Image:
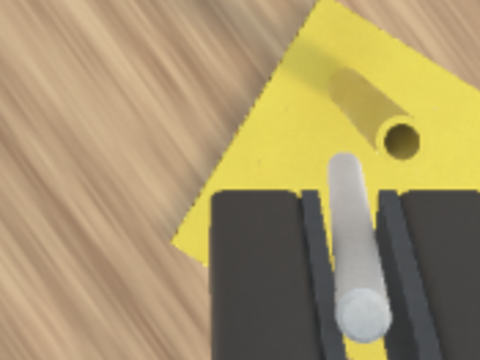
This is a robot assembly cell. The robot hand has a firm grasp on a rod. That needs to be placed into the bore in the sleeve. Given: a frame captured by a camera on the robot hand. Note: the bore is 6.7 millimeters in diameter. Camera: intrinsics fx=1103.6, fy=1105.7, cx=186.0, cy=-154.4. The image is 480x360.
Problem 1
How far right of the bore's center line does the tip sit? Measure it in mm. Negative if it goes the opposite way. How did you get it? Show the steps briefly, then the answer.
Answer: Tip at (344, 168), bore at (402, 141)
Gap along the axis ≈ 19.5 mm
Pushed straight in, it lands at (329, 145)
Its miss has a component of 72.8 px left
Scale that way ≈ 5.41 px/mm
Offset = 72.8 / 5.41 = 13.5 mm
Answer: -13.5
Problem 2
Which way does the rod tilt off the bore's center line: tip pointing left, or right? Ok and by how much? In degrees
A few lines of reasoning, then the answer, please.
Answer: Tip at (344, 168)
50 mm back along its center line: (356, 258)
If it were straight, that would be at (402, 255)
The difference has a component of 46.4 px left
At about 8.18 px/mm, that's 46.4 / 8.18 = 5.7 mm
Its tail end leans asin(5.7 / 50) = 7° that way, so its tip points right
Answer: Right, 7°
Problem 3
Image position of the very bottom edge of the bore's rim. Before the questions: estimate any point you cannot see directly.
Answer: (402, 160)
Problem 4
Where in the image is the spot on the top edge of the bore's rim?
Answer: (401, 123)
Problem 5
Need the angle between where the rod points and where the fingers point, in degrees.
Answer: 26°
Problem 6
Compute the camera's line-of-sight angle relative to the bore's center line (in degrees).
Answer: 15°
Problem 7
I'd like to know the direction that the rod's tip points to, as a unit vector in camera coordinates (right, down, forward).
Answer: [0.11, 0.07, 0.99]
